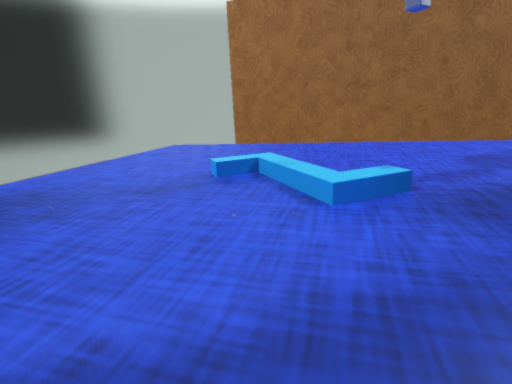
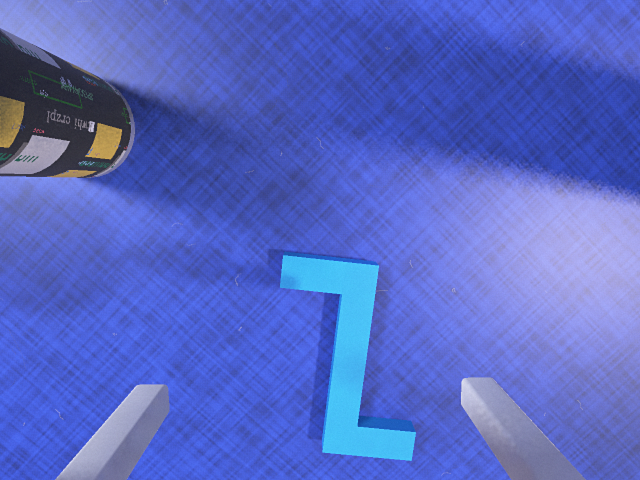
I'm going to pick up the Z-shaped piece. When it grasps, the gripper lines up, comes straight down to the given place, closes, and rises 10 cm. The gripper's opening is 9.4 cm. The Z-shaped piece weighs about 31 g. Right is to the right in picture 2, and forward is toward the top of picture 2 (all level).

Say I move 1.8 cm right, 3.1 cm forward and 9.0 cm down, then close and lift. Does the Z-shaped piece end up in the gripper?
No.

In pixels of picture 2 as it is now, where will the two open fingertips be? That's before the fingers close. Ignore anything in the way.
(259, 254) and (436, 251)

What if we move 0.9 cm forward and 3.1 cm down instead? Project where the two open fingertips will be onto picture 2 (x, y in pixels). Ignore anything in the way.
(195, 335) and (433, 330)

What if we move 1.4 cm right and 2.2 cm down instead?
(228, 367) and (477, 362)

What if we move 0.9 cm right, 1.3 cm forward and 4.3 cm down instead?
(224, 316) and (446, 312)
